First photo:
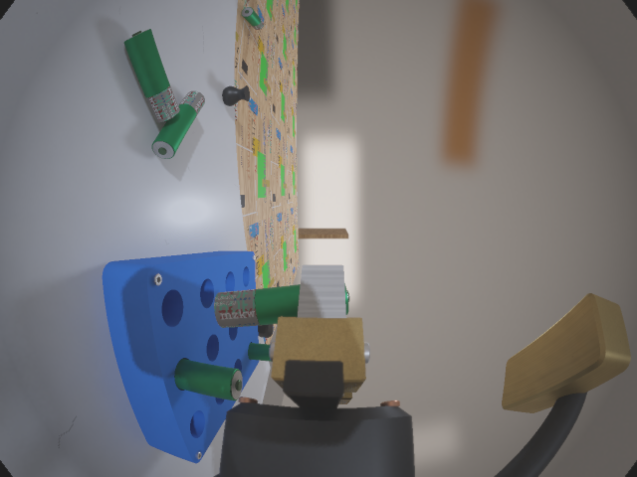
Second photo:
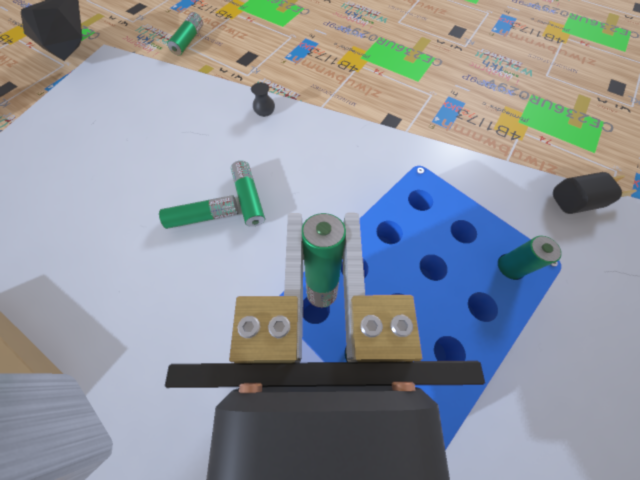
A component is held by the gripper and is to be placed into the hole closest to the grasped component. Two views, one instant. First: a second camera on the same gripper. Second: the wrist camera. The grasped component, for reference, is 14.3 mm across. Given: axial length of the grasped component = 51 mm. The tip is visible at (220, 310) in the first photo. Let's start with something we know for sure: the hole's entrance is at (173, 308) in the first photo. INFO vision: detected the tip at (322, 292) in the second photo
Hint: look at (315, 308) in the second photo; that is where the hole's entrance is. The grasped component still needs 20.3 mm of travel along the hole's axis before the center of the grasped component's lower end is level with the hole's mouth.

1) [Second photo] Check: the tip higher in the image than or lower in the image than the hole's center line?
higher
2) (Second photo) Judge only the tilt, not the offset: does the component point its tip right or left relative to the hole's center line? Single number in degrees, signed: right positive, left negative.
0
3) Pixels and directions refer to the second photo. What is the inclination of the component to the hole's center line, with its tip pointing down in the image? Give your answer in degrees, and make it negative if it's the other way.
+10
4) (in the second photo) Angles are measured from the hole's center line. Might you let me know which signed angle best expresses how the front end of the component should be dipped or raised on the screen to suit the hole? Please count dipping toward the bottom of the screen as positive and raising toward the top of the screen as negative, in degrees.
-10°
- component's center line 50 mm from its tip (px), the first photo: (345, 296)
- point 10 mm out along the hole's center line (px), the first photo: (192, 311)
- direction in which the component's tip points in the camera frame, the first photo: [-0.99, 0.12, -0.08]
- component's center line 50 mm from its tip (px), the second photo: (323, 229)
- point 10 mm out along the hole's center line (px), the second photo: (315, 304)
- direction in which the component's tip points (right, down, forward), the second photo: [0.00, 0.56, 0.83]
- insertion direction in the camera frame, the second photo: [-0.01, 0.41, 0.91]
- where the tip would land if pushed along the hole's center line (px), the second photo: (321, 301)
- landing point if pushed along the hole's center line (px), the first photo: (179, 305)
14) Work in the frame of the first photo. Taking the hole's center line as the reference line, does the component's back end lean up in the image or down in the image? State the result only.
up
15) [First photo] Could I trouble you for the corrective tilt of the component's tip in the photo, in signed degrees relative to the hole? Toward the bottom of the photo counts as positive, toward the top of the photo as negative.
-9°
